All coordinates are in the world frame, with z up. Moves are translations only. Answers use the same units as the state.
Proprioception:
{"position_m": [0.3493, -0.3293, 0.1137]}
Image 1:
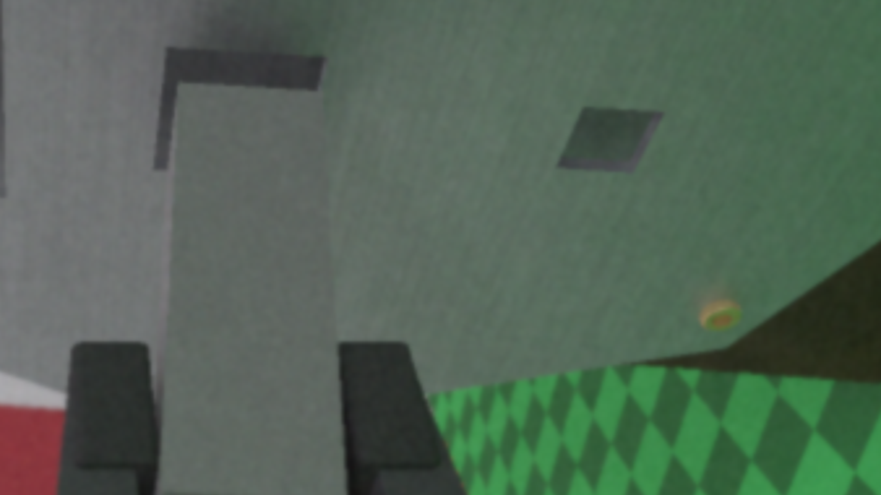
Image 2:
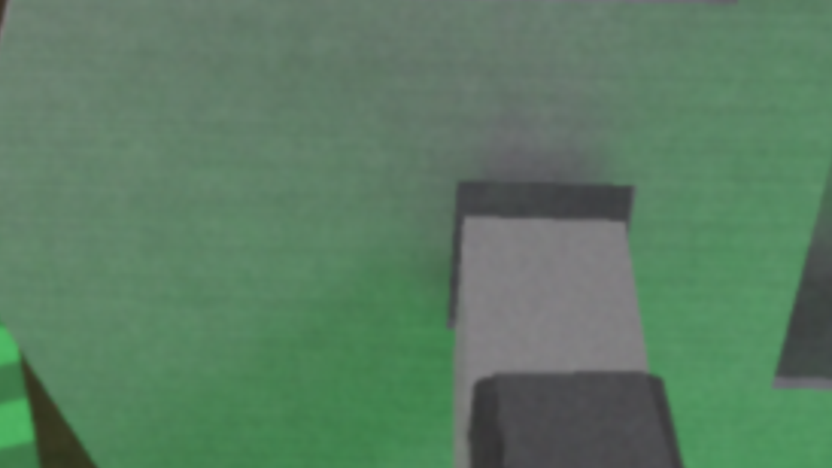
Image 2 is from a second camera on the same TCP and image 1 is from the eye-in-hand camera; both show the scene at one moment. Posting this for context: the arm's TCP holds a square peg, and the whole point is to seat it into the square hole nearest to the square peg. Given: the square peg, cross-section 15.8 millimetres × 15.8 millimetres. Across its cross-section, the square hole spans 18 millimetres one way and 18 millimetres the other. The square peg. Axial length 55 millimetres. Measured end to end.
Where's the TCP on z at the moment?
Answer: 0.1137
